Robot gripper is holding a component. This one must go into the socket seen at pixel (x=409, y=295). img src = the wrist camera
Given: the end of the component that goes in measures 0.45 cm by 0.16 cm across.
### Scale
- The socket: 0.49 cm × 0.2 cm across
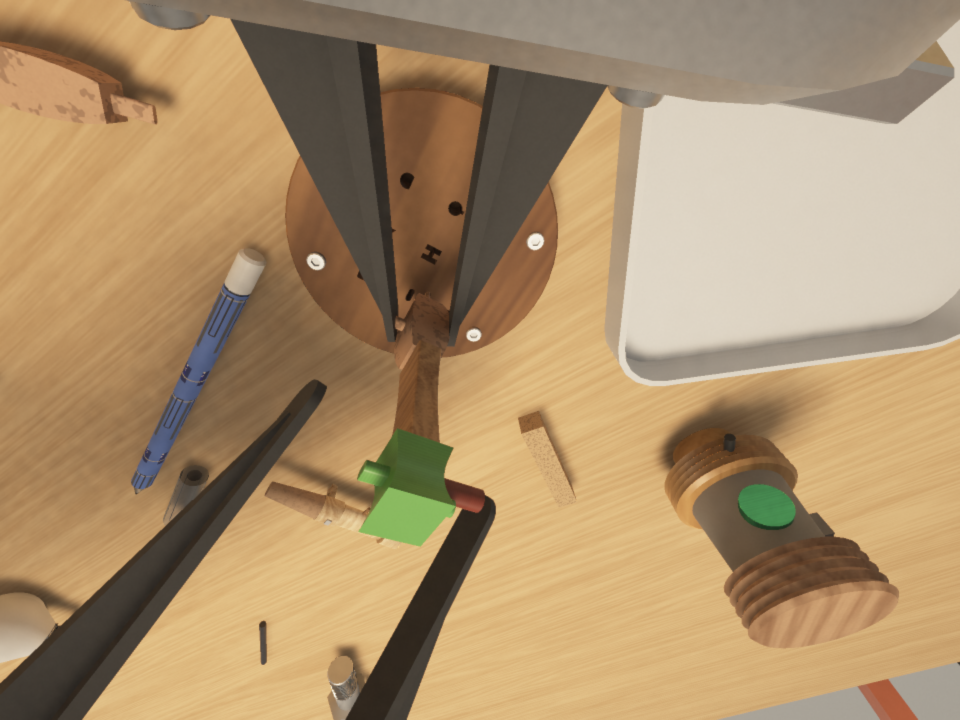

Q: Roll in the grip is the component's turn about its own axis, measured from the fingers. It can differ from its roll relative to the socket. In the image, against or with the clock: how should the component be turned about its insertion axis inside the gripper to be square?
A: against the clock

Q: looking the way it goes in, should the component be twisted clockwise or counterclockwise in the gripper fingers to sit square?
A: counterclockwise

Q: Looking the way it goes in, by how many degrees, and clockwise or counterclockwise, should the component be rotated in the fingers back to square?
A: It should be rotated 22.7° counterclockwise back to square.

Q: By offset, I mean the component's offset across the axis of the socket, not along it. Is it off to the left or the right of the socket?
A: right
